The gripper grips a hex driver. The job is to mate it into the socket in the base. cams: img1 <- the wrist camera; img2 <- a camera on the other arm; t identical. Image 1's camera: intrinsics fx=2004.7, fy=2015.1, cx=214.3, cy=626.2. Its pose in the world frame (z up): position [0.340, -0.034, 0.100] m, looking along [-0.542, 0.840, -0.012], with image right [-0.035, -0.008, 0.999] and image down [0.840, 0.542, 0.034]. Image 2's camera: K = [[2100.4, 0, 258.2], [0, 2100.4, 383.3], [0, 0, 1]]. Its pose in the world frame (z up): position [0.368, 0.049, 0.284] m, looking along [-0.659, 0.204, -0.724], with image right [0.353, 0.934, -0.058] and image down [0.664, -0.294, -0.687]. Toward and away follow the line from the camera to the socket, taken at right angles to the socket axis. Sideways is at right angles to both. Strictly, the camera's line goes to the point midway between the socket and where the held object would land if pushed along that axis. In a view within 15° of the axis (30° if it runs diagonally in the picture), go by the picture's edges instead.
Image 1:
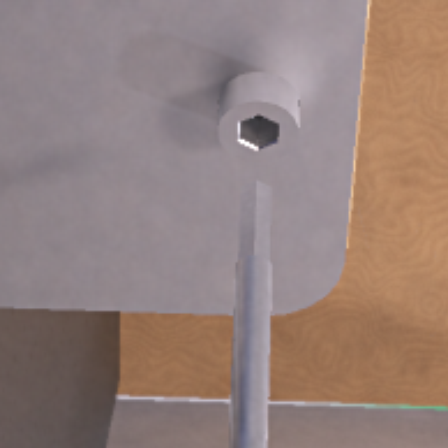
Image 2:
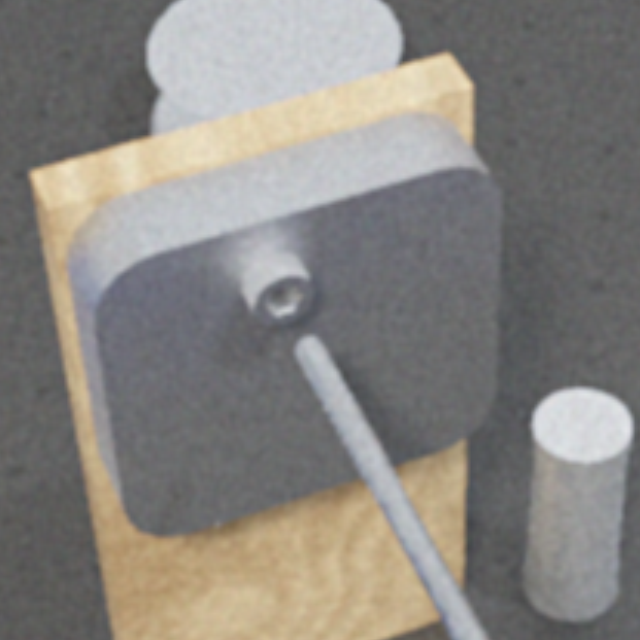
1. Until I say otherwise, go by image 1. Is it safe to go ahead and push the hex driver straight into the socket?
Yes. It's lined up and straight, so slide it straight in.
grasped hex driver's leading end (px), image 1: (256,191)
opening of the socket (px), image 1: (258,132)
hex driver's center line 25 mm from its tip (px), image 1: (249,389)
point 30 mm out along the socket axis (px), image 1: (250,362)
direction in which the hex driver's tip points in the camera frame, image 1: [0.04, -0.84, 0.55]
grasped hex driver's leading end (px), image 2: (306,345)
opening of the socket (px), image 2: (284,300)
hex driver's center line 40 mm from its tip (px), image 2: (439,583)
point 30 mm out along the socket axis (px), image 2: (376,465)
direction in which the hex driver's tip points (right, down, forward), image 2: [-0.35, -0.67, 0.66]
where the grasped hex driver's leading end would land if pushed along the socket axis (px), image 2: (281,300)
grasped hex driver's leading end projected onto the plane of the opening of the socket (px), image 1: (258,129)
